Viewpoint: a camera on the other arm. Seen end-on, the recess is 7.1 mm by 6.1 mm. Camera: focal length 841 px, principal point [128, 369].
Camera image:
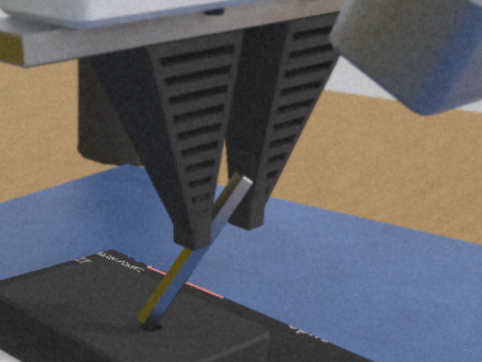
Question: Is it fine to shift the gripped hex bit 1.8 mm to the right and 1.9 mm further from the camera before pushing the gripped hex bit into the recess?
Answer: Not yet. Tilt the gripped hex bit's back end 31° to the left and 12° nearer to the camera, pivoting on its tip. Then make that move, and push it straight in.
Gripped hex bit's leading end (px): [144, 324]
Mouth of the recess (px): [151, 326]
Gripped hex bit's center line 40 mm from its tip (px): [226, 204]
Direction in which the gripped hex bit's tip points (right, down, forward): [-0.55, 0.80, 0.24]
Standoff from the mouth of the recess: 1.7 mm
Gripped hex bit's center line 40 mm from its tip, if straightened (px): [151, 185]
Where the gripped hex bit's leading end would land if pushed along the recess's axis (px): [144, 329]
